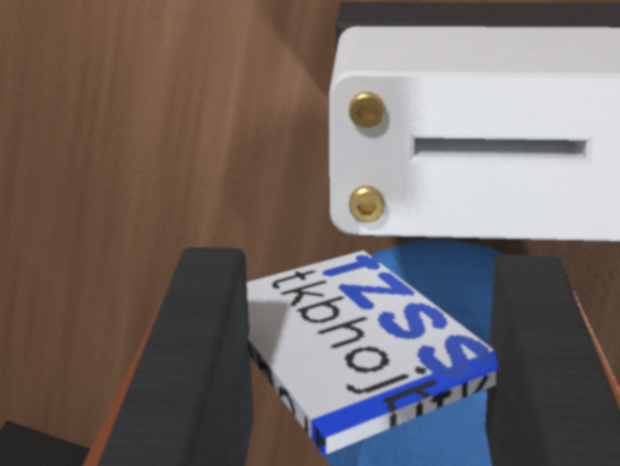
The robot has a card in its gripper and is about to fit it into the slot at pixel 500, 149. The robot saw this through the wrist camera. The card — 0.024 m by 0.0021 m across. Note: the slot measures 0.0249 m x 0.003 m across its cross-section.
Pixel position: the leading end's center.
(291, 276)
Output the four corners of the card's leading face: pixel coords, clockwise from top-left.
(211, 291), (362, 250), (362, 263), (212, 305)
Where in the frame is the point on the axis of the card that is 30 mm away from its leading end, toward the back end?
(413, 395)
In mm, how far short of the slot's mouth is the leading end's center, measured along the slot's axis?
6.4 mm
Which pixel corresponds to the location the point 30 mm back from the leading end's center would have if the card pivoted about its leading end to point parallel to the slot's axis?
(261, 429)
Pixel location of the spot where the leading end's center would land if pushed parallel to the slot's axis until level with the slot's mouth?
(295, 254)
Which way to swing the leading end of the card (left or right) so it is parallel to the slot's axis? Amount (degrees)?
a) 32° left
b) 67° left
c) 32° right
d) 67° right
c
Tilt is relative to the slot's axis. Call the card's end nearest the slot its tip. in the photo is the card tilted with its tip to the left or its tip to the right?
left
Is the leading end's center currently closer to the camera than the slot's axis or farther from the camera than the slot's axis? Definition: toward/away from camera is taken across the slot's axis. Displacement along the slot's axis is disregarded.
Farther
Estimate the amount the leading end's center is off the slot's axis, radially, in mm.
34.6 mm
